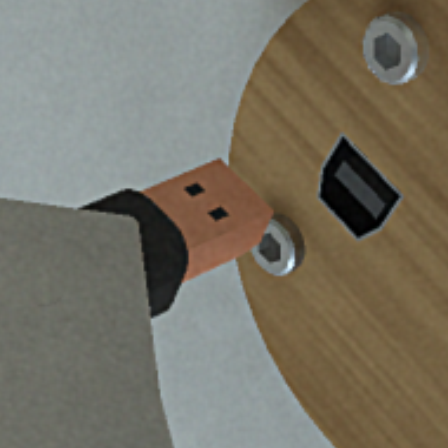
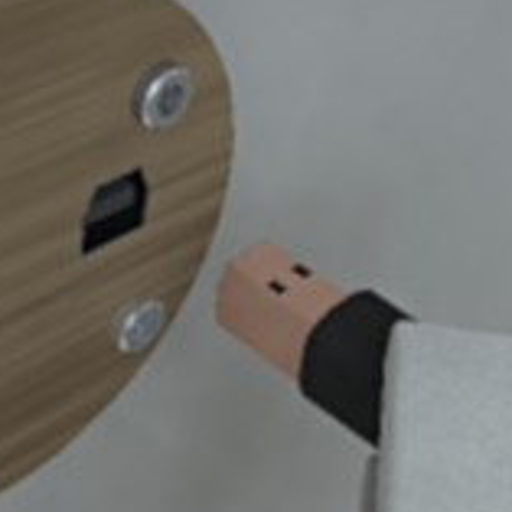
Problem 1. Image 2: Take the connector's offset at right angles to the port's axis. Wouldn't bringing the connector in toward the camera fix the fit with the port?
Yes

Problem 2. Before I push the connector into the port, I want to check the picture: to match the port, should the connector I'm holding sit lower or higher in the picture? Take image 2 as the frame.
lower

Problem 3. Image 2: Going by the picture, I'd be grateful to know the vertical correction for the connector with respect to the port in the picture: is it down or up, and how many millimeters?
Down, 2.0 mm

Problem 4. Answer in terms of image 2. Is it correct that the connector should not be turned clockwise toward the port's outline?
No

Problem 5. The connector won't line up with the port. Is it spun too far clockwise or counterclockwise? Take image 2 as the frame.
It's spun 5° too far counterclockwise.
